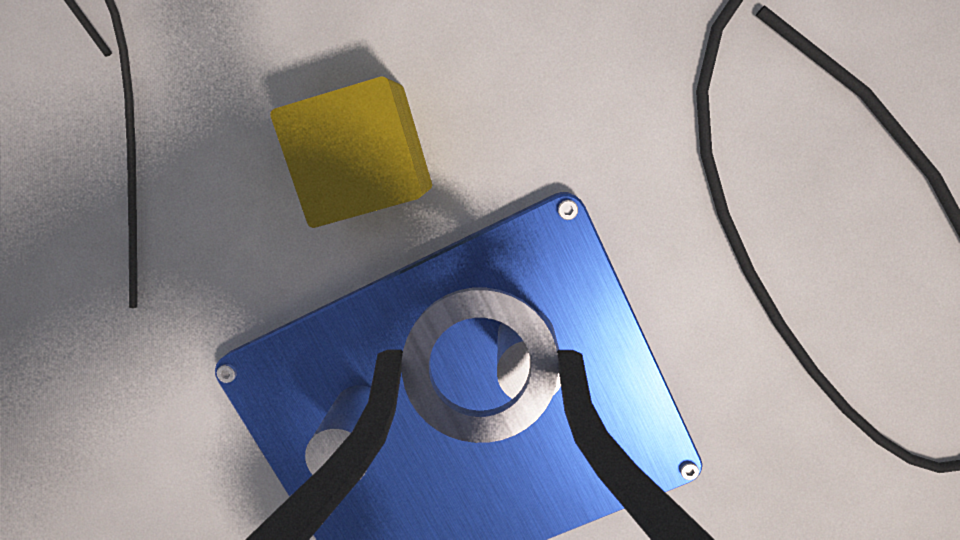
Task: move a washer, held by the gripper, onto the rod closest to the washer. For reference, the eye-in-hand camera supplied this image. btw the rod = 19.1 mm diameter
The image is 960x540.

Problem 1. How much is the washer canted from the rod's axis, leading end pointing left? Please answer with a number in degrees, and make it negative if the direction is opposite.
2.3

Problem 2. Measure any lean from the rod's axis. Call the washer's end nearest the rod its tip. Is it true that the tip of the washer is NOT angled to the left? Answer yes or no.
no

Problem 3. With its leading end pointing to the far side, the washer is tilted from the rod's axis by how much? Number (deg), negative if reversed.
5.4

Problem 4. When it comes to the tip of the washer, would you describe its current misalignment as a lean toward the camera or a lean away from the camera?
Away

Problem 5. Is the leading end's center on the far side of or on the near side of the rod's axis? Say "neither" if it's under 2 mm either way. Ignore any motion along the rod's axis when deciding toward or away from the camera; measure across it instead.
Near side

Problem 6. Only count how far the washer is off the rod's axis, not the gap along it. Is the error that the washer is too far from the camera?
No
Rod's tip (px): [530, 372]
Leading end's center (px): [480, 362]
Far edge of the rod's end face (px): [530, 403]
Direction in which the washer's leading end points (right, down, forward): [0.00, -0.13, 0.99]
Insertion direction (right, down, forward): [0.04, -0.22, 0.97]
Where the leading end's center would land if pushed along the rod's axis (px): [481, 345]
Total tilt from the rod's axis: 5.9 degrees
